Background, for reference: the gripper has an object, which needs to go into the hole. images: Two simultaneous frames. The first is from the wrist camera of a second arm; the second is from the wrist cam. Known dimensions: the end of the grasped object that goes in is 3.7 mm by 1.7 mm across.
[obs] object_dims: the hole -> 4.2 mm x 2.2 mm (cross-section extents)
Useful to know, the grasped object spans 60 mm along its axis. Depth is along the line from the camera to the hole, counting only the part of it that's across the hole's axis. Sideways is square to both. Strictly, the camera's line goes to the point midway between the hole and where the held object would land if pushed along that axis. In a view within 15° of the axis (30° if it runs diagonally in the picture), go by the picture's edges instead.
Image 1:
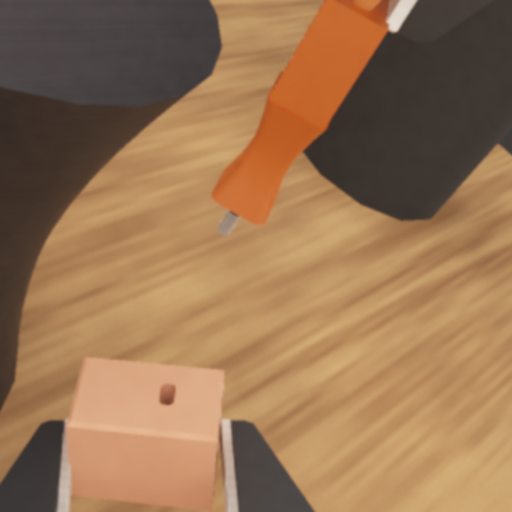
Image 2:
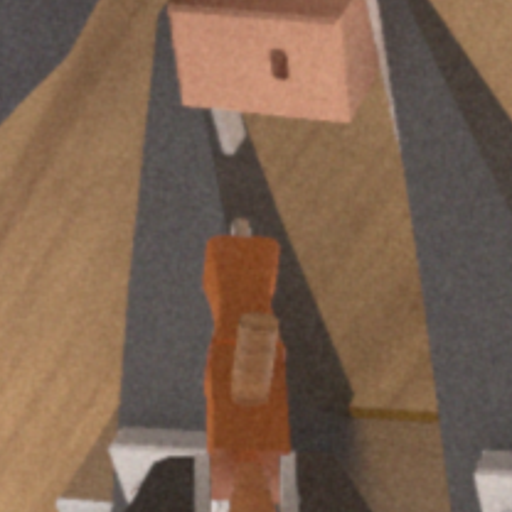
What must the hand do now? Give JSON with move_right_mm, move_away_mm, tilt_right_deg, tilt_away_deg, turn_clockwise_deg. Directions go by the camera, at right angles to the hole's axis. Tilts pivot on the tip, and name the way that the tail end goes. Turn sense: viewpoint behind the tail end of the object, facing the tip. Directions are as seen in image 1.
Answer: {"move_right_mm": -6.7, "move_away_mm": 0.9, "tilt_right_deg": -21, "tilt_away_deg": 6, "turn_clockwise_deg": -12}
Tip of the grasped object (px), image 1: (226, 225)
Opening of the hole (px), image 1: (167, 394)
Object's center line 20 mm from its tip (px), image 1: (302, 100)
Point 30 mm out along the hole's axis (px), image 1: (171, 226)
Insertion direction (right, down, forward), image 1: [0.00, 0.76, 0.65]
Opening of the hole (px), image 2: (279, 64)
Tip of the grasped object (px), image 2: (239, 232)
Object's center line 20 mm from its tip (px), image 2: (244, 371)
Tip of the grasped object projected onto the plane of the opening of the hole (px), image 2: (335, 72)
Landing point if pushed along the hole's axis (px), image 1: (214, 401)

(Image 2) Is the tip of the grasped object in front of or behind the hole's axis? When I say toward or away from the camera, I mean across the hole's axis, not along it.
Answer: In front

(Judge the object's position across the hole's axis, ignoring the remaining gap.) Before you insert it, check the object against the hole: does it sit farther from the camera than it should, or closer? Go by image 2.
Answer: Closer
